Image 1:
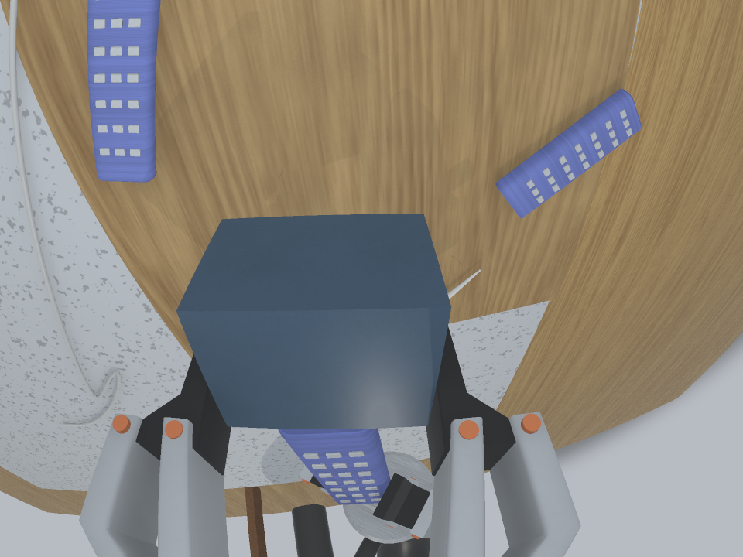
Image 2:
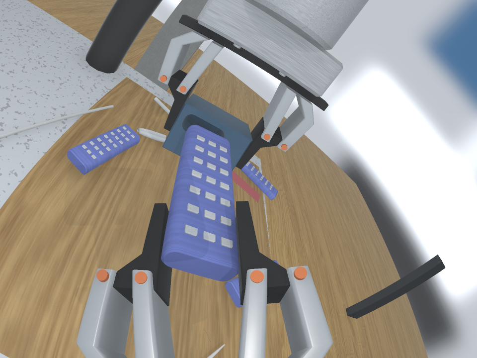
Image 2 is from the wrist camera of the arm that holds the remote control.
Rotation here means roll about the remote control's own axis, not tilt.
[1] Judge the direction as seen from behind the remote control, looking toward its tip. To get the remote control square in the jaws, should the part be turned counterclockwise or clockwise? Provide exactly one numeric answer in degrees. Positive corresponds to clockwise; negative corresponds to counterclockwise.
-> -31
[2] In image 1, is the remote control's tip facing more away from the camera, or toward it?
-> toward
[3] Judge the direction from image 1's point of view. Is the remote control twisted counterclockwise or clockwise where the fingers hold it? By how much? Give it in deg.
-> counterclockwise, 31°
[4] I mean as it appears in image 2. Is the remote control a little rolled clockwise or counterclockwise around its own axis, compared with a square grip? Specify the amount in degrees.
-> clockwise, 31°
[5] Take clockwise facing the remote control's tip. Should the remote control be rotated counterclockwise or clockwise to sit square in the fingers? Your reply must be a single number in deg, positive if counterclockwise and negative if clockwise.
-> -31
